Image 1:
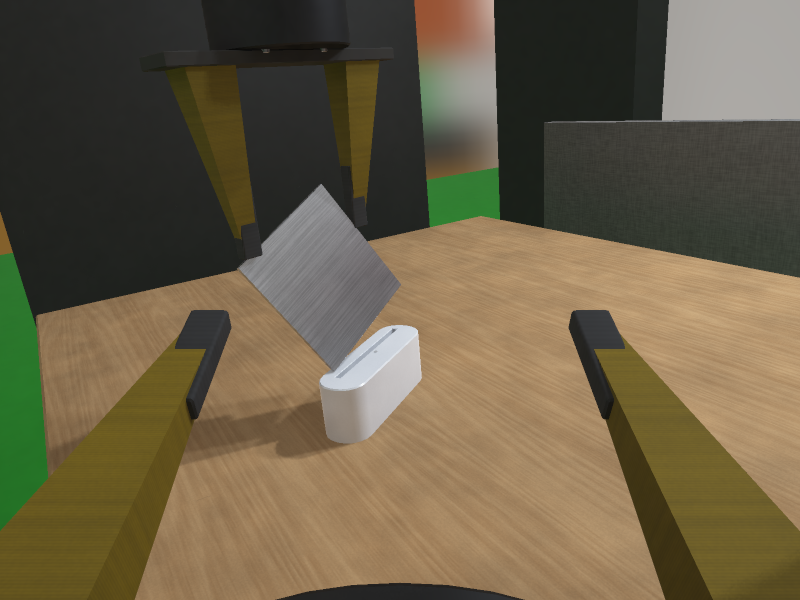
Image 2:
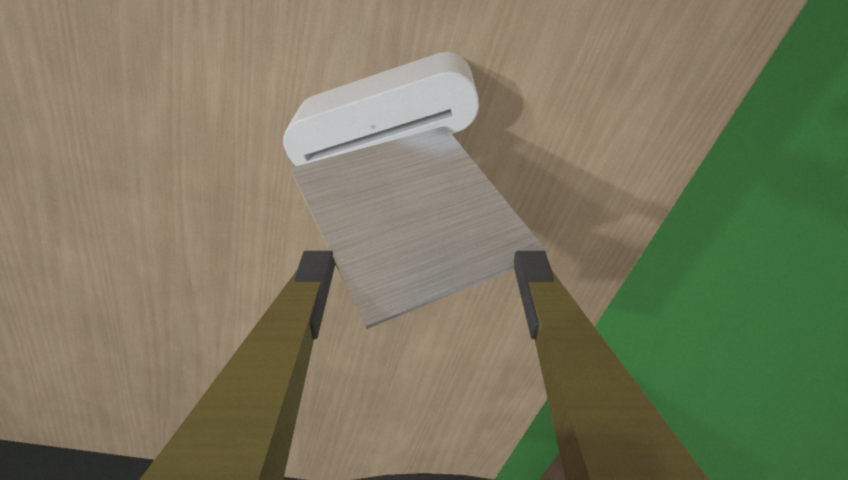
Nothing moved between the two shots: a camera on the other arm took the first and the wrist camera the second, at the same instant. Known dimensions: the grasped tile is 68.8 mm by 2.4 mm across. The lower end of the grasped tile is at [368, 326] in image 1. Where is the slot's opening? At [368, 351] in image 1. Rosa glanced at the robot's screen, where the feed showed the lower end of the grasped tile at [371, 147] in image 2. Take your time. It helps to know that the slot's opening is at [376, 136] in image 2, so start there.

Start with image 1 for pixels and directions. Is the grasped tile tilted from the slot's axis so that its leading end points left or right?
right

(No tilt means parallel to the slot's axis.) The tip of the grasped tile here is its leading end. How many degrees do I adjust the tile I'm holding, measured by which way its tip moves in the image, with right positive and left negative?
-31°

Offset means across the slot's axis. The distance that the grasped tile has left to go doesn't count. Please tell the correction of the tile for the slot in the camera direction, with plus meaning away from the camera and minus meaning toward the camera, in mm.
+1.1 mm

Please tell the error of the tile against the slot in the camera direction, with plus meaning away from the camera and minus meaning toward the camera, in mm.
-1.1 mm

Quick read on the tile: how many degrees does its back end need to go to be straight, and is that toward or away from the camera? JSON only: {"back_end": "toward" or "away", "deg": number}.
{"back_end": "away", "deg": 6}

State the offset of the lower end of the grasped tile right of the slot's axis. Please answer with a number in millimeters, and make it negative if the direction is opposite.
1.7

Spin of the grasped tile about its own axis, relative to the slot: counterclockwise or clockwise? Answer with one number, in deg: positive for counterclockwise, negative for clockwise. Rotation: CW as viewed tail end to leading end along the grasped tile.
-18
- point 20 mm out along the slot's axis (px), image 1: [364, 319]
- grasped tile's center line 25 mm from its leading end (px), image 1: [341, 294]
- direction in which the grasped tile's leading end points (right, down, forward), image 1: [0.57, 0.71, 0.40]
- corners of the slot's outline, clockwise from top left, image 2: [303, 155], [450, 109], [453, 116], [307, 161]
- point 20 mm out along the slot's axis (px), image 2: [372, 156]
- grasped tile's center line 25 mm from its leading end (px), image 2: [397, 186]
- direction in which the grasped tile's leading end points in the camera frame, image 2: [-0.45, -0.71, 0.54]
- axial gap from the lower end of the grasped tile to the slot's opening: 15.9 mm
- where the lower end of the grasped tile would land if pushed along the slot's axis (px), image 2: [375, 132]
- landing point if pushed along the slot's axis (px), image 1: [371, 351]
